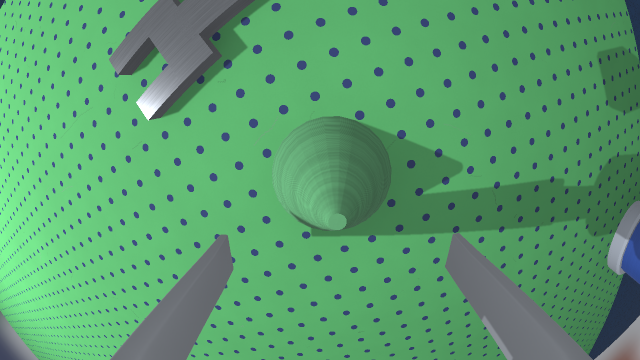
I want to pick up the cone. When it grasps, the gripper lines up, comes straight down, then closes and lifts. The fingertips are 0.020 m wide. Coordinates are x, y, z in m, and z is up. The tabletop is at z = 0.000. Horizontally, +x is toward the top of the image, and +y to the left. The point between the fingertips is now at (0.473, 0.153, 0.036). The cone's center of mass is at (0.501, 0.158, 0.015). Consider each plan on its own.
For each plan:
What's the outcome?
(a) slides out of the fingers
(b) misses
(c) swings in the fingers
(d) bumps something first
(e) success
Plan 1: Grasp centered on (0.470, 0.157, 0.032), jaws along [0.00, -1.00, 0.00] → b
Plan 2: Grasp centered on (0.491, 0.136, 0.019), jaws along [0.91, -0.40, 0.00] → a
